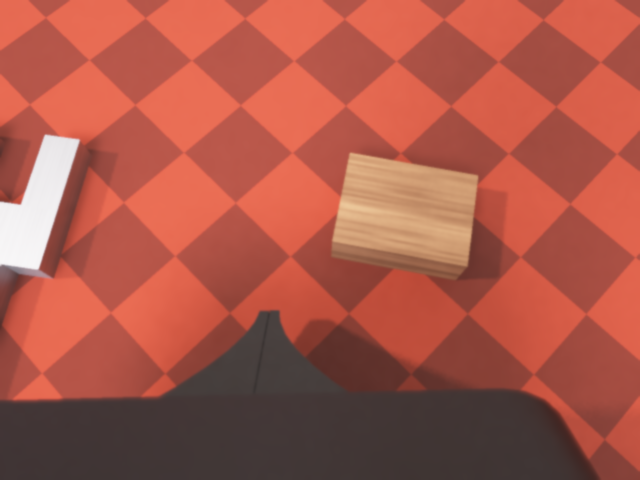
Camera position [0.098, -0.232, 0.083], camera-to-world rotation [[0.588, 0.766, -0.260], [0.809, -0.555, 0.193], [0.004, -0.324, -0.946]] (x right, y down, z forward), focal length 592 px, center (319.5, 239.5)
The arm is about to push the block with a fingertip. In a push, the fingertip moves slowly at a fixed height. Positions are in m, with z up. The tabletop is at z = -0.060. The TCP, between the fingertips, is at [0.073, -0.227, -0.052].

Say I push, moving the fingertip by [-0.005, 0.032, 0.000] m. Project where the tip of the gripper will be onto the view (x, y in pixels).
[370, 242]

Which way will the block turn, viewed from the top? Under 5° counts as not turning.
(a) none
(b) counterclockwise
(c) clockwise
c

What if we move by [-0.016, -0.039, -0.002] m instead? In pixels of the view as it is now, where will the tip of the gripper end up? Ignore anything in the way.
[89, 380]

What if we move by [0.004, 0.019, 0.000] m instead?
[348, 302]

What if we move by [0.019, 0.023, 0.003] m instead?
[404, 345]

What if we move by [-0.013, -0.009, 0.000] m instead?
[205, 314]
